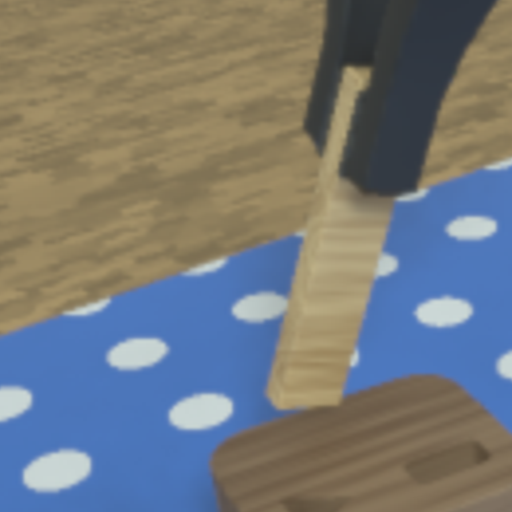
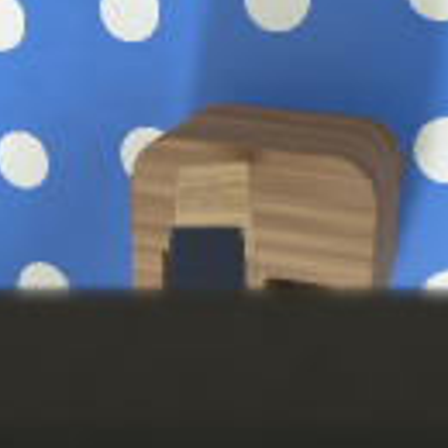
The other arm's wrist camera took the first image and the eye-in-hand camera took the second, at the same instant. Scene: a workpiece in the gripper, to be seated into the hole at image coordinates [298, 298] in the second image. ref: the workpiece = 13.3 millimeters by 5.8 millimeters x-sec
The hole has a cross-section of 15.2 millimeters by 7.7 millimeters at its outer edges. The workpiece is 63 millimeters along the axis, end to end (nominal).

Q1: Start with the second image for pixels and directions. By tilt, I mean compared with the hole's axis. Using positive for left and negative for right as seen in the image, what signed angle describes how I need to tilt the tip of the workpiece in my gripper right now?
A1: -19.2°
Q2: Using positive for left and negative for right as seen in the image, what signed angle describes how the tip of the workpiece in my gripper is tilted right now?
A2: 19.2°
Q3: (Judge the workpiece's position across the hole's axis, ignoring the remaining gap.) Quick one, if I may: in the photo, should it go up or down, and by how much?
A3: Down, 25.5 mm
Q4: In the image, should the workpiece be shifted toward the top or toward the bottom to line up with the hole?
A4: Toward the bottom
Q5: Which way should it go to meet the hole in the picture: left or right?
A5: Right
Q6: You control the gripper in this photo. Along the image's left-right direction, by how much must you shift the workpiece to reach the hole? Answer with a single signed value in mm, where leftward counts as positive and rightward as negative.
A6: -16.3 mm
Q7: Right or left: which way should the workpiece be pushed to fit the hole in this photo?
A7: It should be pushed to the right.
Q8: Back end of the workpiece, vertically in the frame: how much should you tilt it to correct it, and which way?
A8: 5.1°, up
